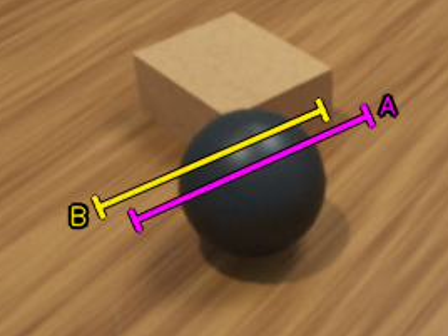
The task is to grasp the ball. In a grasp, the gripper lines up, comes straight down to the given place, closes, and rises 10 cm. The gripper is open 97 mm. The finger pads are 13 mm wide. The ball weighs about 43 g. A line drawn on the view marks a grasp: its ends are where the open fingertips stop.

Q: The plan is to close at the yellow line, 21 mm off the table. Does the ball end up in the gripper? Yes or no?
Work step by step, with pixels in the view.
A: Open fingertips: (98, 207) and (322, 109)
Way in: clear.
The fingers overlap it by 21 mm from their tips.
They meet a corner or a slope.
That's too steep for friction to hold.
Answer: No
